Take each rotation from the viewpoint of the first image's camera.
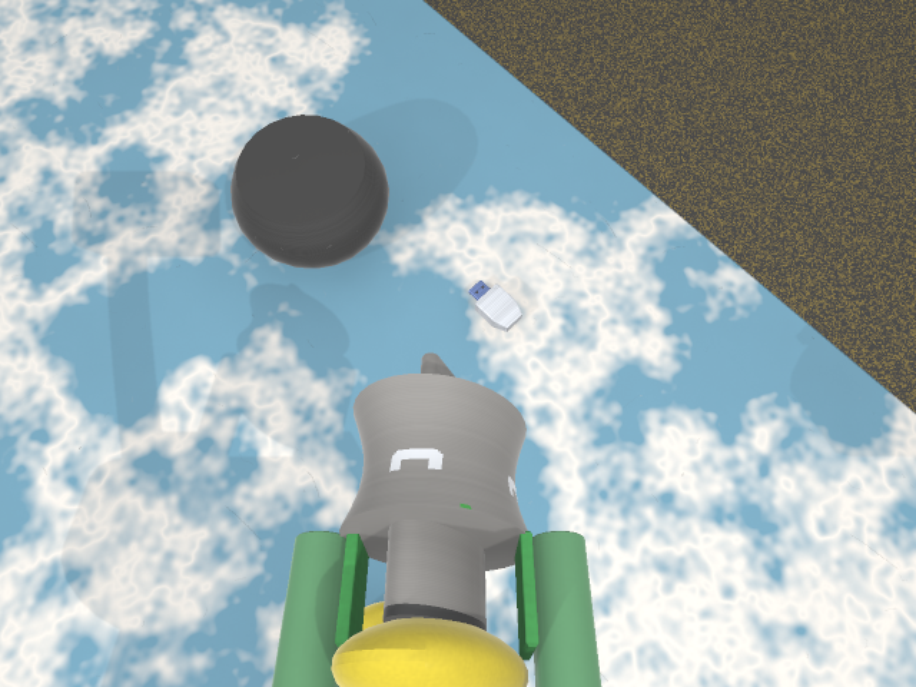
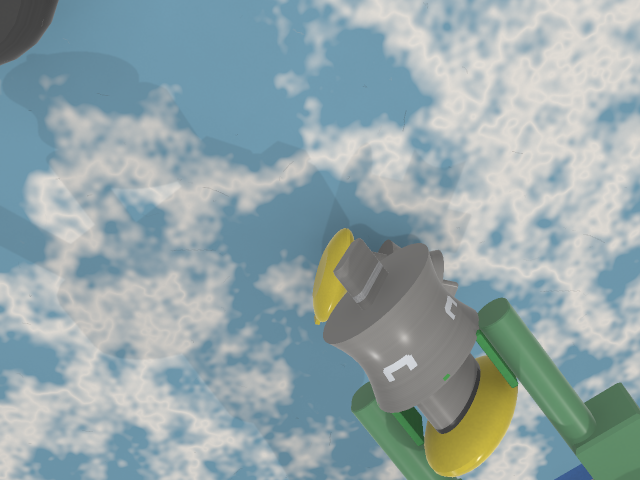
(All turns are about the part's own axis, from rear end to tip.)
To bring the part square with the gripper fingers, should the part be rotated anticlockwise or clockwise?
clockwise
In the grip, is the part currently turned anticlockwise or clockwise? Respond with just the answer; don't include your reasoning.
anticlockwise
